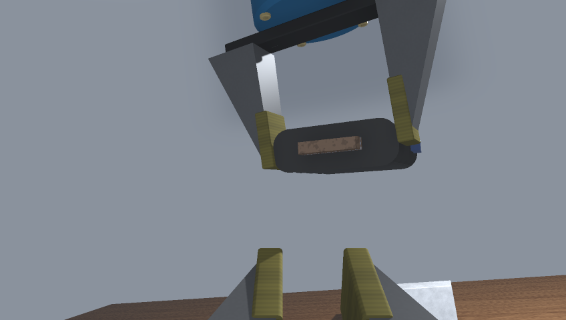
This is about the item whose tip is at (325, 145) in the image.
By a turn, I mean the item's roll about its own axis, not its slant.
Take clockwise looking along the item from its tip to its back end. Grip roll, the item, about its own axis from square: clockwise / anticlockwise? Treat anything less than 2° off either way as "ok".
Clockwise
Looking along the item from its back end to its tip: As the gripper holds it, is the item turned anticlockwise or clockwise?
Anticlockwise
